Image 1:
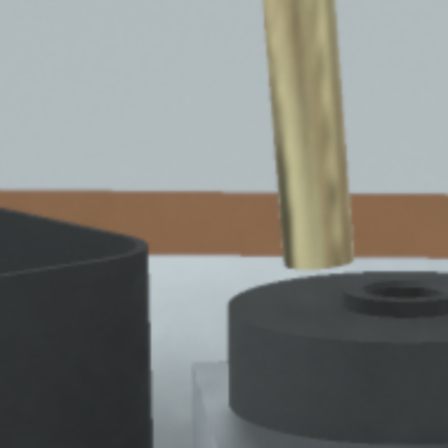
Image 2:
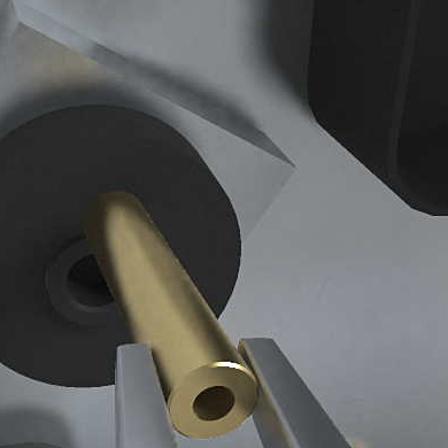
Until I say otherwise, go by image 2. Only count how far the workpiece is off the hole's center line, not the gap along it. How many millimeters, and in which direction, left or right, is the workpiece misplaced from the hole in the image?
9.1 mm, right
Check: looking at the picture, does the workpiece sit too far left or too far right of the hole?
Too far right
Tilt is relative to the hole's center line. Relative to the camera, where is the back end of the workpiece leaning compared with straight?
Toward the camera
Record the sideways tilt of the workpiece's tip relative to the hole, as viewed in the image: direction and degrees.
Left, 3.2°
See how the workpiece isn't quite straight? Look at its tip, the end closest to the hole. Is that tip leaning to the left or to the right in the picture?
Left
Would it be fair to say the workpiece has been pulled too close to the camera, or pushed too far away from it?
pulled
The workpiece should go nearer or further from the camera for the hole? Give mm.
Further, 21.4 mm.
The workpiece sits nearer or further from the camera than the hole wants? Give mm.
Nearer, 21.4 mm.
